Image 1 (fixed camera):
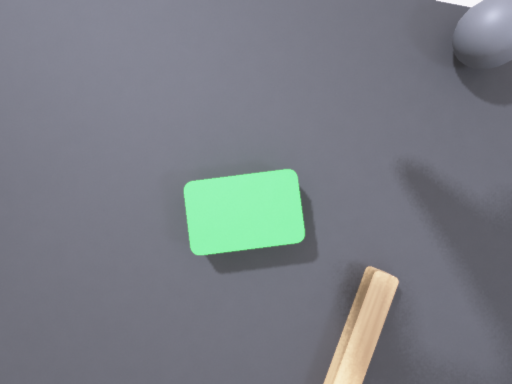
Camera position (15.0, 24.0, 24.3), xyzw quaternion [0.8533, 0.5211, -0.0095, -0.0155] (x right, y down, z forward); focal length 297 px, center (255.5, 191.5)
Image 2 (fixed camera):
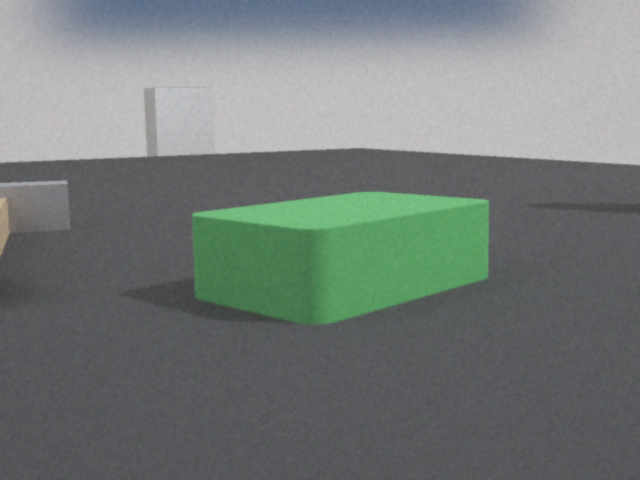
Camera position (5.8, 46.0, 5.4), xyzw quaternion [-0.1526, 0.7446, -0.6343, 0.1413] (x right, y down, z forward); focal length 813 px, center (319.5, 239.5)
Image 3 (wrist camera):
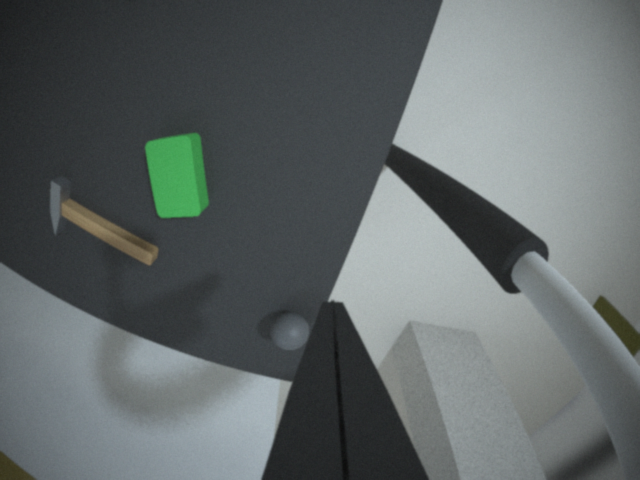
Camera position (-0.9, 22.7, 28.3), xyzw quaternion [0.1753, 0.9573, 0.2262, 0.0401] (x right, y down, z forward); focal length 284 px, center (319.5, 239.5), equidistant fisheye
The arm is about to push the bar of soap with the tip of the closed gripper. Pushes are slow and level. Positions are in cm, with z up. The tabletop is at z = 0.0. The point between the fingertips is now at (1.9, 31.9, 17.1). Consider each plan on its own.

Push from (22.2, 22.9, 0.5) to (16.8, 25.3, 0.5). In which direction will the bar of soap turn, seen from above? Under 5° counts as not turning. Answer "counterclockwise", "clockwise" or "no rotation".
counterclockwise

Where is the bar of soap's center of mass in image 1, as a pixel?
(244, 211)

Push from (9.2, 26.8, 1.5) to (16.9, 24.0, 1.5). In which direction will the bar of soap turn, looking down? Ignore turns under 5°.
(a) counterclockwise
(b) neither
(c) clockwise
c

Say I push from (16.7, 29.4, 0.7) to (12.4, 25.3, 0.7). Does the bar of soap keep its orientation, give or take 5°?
No

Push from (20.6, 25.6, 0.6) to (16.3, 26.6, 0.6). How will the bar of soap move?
It slides, and turns counterclockwise by about 35° (seen from above).

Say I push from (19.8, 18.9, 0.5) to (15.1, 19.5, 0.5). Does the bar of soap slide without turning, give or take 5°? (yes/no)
no

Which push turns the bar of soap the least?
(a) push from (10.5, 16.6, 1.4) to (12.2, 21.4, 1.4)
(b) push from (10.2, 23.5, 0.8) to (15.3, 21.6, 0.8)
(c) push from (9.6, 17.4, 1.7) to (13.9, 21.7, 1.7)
(c)

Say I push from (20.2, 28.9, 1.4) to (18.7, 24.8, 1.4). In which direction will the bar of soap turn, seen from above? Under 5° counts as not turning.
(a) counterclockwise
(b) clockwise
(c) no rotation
b
